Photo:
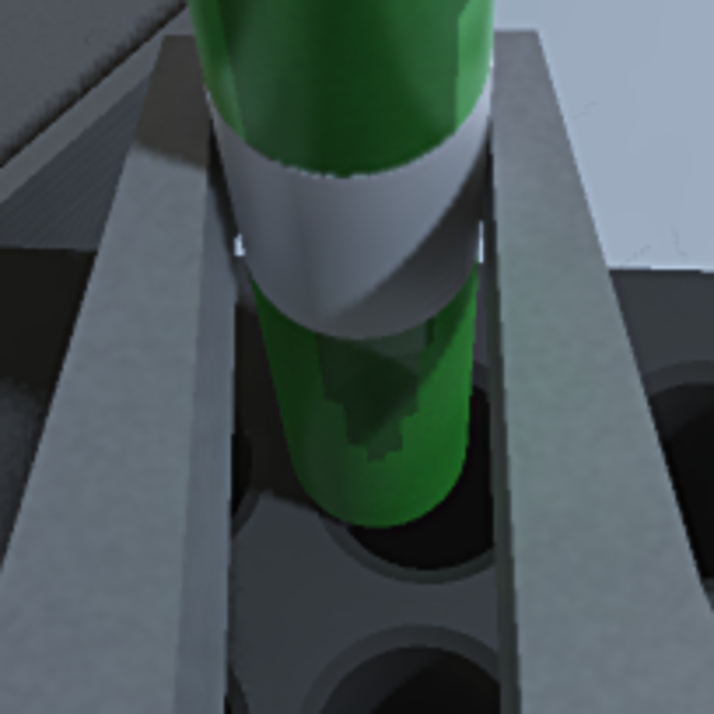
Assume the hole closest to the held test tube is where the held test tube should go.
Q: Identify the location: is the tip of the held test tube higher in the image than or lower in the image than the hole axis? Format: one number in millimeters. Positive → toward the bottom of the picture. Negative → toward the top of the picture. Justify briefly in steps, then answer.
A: Tip at x=378, y=443, hole at x=428, y=466
Gap along the axis ≈ 0.1 mm
Pushed straight in, it lands at x=378, y=443
Its miss has a component of 22.2 px toward the top of the picture
Scale that way ≈ 11.94 px/mm
Offset = 22.2 / 11.94 = 1.9 mm
Final answer: -1.9
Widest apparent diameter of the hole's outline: 204 px
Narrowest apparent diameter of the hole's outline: 196 px
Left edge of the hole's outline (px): x=326, y=465
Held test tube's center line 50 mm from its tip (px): x=361, y=229
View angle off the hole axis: 14 degrees
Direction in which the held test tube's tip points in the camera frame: [-0.03, 0.32, 0.95]
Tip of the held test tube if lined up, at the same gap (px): x=428, y=465
